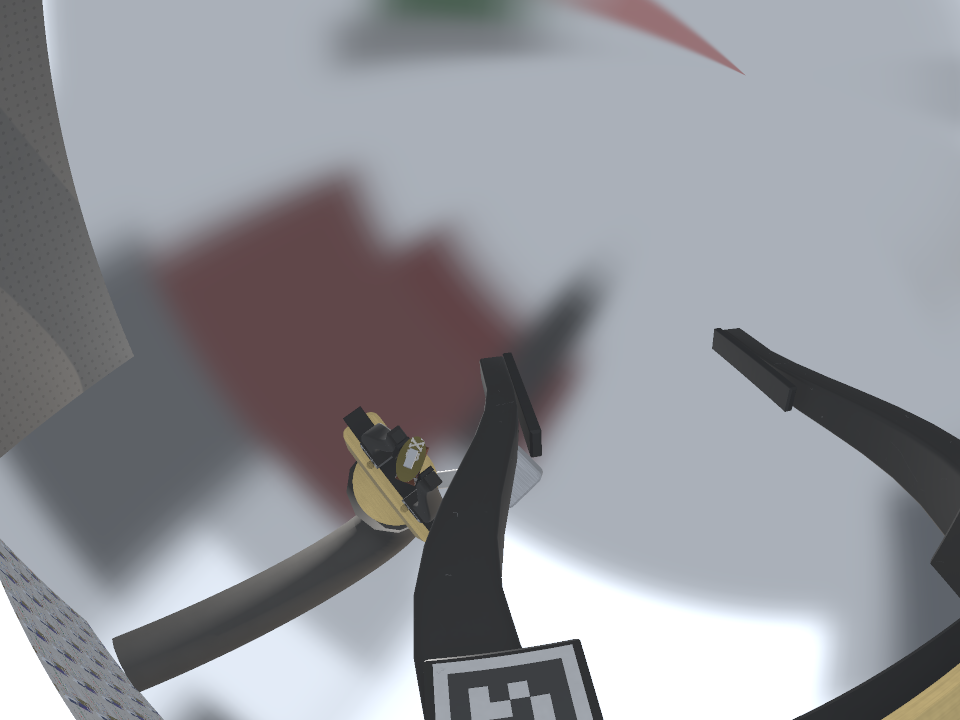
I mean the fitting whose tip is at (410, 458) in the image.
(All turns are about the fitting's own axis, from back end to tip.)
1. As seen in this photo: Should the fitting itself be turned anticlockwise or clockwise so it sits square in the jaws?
clockwise
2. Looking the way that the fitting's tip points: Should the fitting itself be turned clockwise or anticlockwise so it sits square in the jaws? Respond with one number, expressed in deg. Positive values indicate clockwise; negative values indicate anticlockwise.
-31
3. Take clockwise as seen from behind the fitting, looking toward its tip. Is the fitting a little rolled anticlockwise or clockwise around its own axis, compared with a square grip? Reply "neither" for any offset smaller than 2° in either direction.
clockwise
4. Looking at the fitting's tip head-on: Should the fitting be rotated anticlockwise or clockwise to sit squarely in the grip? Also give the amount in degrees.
clockwise, 31°
